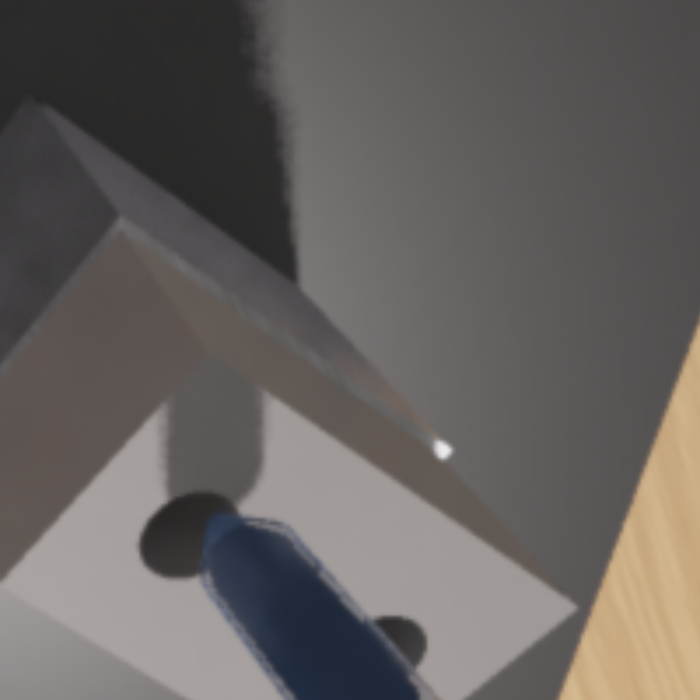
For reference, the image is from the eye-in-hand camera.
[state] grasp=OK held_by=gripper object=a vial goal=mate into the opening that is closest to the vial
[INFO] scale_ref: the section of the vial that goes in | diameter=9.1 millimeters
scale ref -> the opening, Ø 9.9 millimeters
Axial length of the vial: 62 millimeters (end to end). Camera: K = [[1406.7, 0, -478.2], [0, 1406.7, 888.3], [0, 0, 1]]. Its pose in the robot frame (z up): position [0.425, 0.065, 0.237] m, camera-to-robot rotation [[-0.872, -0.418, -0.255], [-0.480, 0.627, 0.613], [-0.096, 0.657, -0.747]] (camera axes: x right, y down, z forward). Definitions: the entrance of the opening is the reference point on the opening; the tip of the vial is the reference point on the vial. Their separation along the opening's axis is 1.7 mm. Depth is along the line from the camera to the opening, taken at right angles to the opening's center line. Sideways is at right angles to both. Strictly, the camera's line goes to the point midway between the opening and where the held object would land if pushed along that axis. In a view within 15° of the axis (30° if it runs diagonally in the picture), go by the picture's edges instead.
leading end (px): (218, 523)
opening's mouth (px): (189, 536)
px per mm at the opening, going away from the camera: 8.1
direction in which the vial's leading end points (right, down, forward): [0.00, -0.66, 0.75]
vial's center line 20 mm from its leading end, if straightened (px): (278, 625)
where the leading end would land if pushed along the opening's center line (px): (213, 515)
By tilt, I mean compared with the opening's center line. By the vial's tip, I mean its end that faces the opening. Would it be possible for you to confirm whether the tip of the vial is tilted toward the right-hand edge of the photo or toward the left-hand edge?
It is tilted toward the left-hand edge.
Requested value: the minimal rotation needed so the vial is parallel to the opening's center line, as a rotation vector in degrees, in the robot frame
[-3, 5, 0]
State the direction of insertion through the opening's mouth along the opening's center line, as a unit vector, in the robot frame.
[0.00, 0.00, -1.00]
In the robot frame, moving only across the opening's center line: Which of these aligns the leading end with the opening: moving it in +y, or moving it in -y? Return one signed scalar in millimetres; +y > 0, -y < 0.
3
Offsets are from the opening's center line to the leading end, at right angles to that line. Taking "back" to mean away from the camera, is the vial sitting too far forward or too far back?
too far forward
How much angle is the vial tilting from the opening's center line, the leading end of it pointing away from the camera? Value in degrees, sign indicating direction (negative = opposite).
-4
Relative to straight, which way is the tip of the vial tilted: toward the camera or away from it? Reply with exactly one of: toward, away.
toward
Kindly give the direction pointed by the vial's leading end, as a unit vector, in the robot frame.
[0.08, 0.05, -1.00]
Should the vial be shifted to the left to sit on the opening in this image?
Yes
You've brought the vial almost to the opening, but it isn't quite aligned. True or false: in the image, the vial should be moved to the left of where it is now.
True
